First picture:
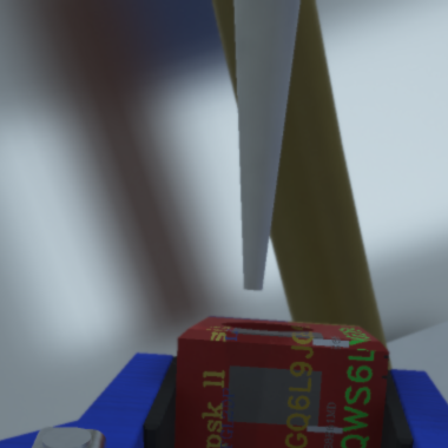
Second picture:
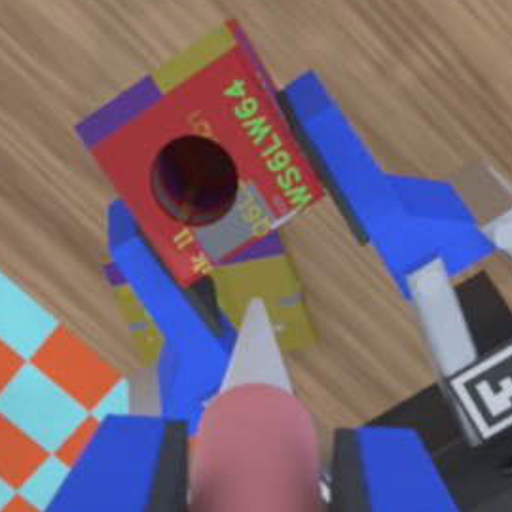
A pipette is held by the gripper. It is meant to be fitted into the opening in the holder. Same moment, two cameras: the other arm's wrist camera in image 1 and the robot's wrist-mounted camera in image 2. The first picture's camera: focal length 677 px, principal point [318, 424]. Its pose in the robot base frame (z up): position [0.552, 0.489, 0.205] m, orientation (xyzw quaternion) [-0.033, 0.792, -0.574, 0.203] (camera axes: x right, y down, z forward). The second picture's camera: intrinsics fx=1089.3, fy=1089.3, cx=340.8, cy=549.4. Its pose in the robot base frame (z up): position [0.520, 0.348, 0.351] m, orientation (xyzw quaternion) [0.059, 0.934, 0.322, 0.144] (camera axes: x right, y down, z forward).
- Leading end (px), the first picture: [253, 289]
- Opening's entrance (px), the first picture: [267, 326]
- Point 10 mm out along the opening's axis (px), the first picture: [271, 257]
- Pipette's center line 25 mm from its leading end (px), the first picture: [264, 54]
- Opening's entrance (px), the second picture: [194, 181]
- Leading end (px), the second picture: [256, 304]
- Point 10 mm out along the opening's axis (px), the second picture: [190, 191]
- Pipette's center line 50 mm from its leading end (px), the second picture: [256, 419]
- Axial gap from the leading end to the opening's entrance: 6 mm
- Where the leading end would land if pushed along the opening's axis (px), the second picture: [256, 295]
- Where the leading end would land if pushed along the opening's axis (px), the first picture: [250, 339]
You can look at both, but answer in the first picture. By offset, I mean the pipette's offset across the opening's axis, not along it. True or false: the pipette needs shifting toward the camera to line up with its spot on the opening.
False
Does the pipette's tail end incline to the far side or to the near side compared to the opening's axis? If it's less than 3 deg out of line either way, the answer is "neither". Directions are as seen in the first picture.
neither
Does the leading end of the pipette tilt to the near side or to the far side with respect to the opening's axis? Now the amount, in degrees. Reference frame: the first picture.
Far side, 1 deg
